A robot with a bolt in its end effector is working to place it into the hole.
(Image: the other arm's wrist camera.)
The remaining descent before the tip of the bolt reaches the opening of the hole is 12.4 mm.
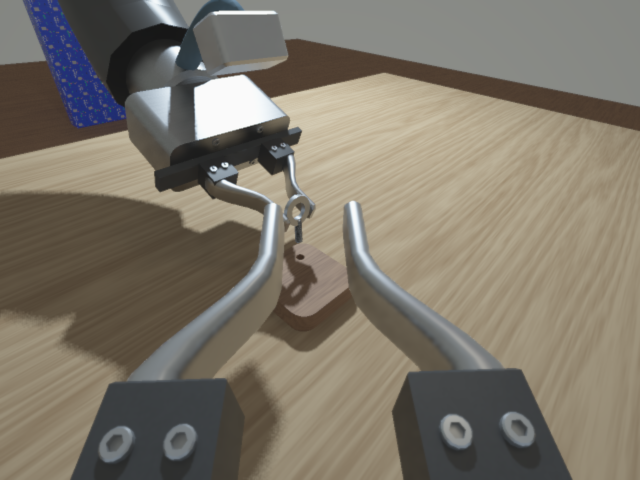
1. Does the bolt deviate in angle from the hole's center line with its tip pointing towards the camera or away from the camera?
Towards
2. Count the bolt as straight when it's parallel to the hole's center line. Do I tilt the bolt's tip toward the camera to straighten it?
No.
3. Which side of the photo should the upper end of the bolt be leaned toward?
The right.
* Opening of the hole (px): (300, 257)
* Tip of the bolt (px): (299, 241)
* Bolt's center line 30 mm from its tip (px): (296, 199)
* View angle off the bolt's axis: 56°
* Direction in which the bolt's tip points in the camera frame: [0.02, 0.83, 0.56]
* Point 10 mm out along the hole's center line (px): (300, 245)
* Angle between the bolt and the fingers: 63°
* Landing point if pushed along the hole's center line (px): (298, 255)
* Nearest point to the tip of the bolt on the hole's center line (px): (300, 242)
